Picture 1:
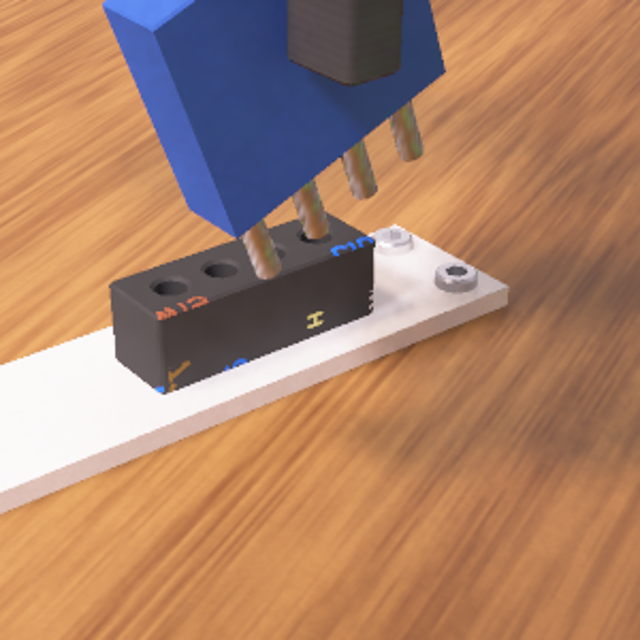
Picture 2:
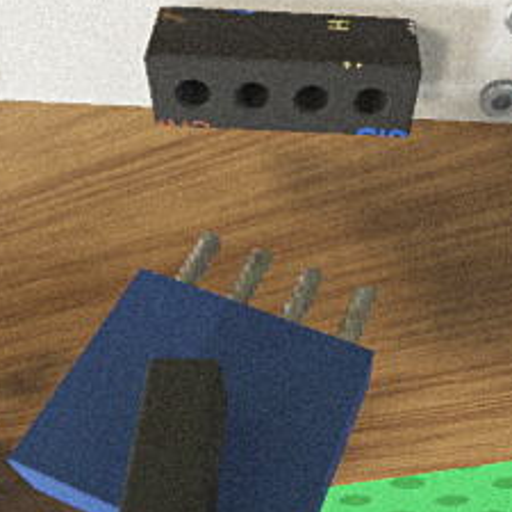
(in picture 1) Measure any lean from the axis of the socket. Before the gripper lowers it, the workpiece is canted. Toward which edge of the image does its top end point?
Left
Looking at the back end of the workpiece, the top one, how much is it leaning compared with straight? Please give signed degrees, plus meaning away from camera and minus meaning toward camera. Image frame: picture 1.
-15°
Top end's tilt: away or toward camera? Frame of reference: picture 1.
toward
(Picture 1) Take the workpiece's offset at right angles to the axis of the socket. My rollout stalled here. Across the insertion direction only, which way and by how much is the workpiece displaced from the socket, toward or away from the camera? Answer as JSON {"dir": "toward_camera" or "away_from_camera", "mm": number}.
{"dir": "toward_camera", "mm": 14}
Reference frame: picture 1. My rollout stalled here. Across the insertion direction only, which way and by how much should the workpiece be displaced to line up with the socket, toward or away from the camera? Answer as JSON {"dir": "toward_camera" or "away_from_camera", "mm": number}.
{"dir": "away_from_camera", "mm": 14}
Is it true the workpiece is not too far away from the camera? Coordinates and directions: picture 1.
Yes
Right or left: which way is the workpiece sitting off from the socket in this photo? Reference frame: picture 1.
right
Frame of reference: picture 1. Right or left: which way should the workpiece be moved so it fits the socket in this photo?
left
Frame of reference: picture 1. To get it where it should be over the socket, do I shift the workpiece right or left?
left
